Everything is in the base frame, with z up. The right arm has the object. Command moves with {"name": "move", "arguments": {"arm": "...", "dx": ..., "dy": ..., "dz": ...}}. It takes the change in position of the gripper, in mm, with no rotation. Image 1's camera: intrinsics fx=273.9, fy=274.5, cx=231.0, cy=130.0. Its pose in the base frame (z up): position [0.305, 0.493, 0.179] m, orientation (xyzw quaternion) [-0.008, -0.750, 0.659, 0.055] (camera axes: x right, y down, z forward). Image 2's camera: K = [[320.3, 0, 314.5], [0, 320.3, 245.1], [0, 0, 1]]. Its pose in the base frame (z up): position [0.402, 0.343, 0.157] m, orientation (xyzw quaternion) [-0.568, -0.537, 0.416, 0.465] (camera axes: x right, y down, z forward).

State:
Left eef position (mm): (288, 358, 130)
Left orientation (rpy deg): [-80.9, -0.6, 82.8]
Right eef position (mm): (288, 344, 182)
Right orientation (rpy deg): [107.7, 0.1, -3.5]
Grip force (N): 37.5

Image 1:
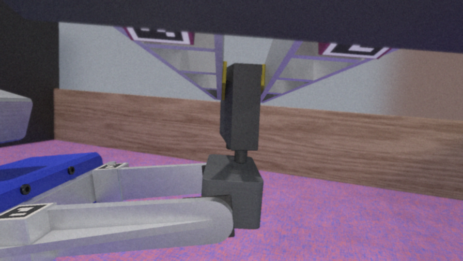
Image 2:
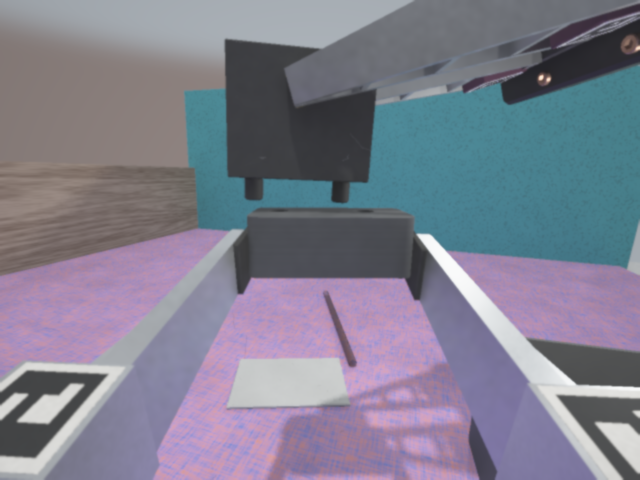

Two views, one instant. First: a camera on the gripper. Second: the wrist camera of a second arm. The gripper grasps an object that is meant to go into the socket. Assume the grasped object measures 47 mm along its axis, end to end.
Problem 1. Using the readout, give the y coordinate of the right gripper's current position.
344 mm
